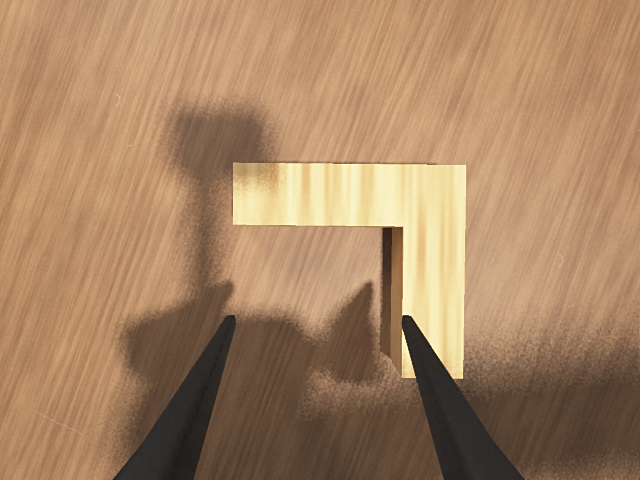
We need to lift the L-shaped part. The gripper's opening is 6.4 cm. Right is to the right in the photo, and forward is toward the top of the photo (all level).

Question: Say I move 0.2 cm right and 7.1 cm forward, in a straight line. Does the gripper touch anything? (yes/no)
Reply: no
